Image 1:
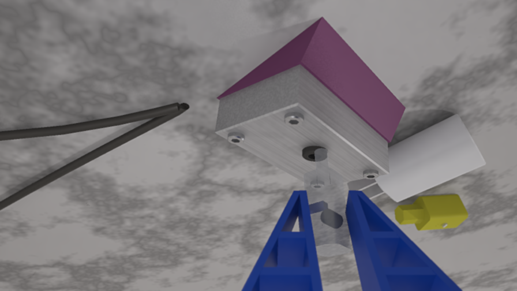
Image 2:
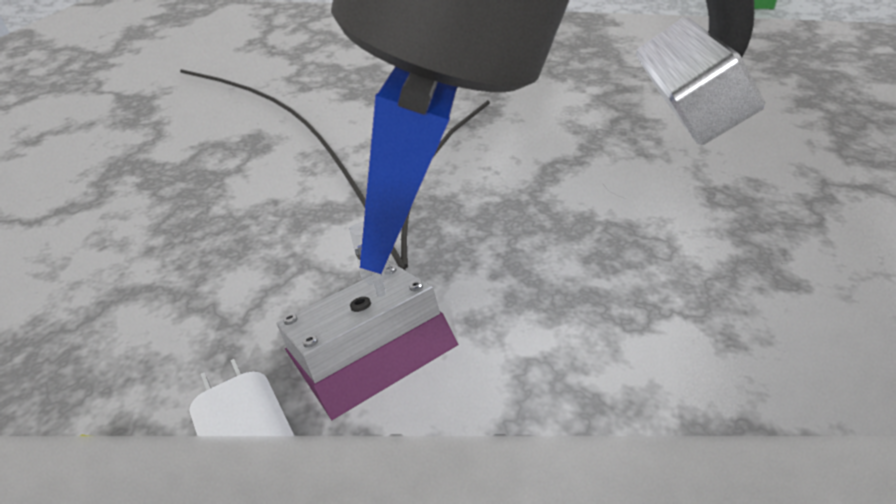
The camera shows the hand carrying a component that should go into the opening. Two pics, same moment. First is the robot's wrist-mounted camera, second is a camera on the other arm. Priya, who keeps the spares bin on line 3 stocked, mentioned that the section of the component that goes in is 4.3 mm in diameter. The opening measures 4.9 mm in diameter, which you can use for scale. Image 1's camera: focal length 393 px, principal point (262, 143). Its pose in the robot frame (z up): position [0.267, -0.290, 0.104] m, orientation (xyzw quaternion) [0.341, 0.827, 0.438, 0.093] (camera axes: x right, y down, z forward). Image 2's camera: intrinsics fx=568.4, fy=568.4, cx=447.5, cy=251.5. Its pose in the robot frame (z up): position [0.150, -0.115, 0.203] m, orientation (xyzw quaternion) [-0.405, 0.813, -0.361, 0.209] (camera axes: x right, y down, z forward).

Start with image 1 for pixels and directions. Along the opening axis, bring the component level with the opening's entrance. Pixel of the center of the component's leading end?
(321, 143)
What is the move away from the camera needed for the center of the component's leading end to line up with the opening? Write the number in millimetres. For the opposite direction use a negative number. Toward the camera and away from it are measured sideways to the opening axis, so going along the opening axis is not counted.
11.0
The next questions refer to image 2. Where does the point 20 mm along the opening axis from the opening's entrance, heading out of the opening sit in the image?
(346, 262)
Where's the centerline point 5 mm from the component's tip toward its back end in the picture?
(379, 284)
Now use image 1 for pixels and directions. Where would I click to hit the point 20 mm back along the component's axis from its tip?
(325, 206)
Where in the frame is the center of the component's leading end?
(320, 151)
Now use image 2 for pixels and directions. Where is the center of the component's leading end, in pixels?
(381, 294)
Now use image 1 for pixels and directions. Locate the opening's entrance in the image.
(314, 156)
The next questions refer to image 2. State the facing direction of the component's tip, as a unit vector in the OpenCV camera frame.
[0.13, 0.84, 0.52]
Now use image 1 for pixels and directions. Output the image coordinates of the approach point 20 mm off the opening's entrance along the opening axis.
(313, 209)
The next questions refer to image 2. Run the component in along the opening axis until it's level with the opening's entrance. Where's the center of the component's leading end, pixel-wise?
(383, 299)
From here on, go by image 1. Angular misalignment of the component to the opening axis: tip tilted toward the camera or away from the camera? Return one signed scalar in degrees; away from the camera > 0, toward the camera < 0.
5
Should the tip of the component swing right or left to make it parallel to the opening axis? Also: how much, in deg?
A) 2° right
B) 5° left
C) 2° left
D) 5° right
D
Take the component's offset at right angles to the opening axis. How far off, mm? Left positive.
-2.1 mm
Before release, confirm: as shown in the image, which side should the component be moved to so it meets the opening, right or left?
Left
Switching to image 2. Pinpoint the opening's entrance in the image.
(359, 301)
